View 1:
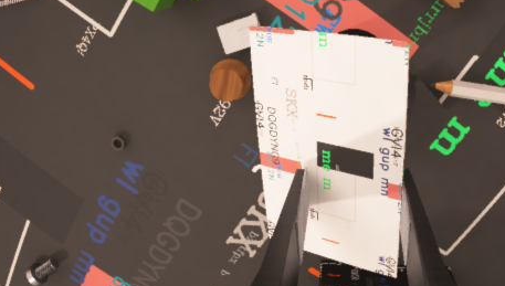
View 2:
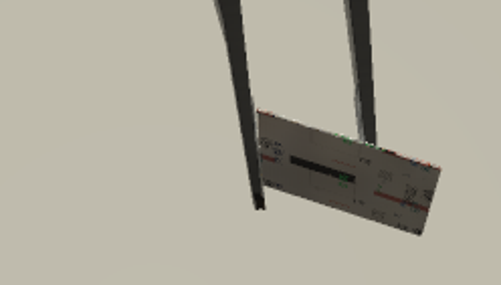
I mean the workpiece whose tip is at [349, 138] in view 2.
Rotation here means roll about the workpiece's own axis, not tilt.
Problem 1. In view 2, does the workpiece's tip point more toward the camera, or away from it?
toward
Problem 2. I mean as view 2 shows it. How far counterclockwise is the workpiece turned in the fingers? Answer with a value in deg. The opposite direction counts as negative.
-25
